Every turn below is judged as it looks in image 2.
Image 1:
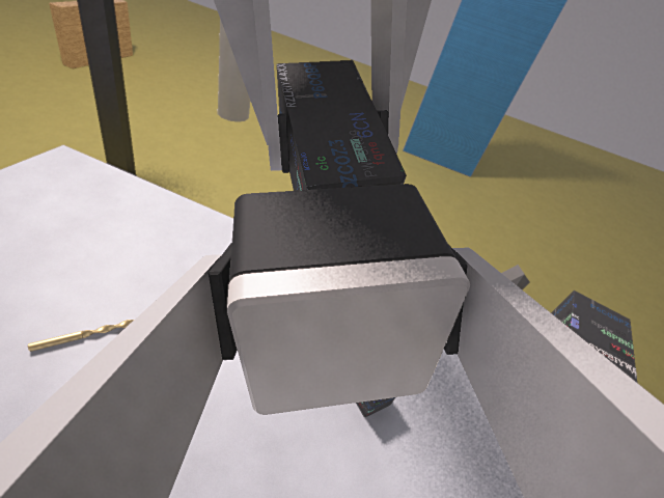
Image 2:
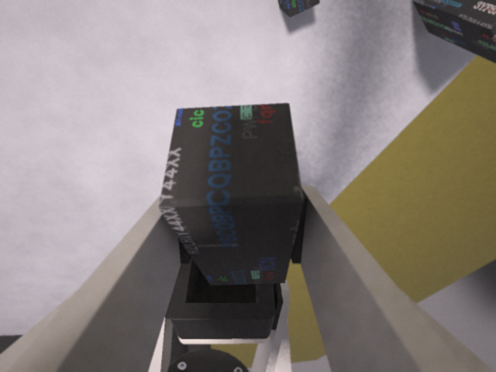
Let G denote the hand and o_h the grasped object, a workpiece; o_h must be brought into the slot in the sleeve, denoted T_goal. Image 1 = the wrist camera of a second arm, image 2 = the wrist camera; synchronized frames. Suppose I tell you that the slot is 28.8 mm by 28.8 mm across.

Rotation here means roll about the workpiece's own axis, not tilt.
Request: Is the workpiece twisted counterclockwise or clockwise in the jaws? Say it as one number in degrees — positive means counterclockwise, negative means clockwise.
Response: 0
